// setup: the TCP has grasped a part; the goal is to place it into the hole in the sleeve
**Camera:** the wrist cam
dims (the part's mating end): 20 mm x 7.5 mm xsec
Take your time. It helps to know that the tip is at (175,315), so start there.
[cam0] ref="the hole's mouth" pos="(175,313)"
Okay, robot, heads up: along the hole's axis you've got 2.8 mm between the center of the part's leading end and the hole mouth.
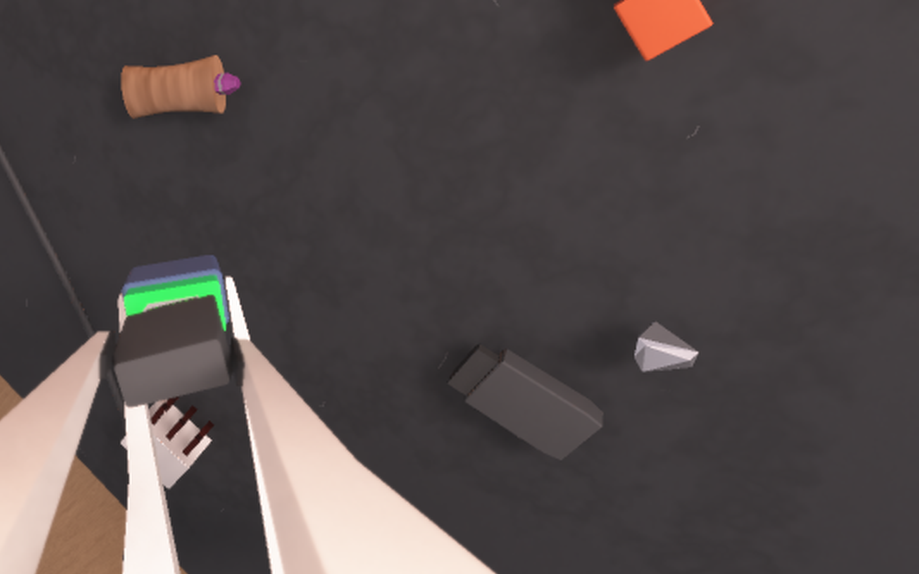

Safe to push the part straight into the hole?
No. Twist the part 5° clockwise, as seen from its rear end. Then push it straight in.
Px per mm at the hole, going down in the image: 3.4
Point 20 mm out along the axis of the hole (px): (174,333)
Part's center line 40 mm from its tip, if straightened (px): (172,362)
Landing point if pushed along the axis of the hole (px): (175,313)
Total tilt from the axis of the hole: 0°
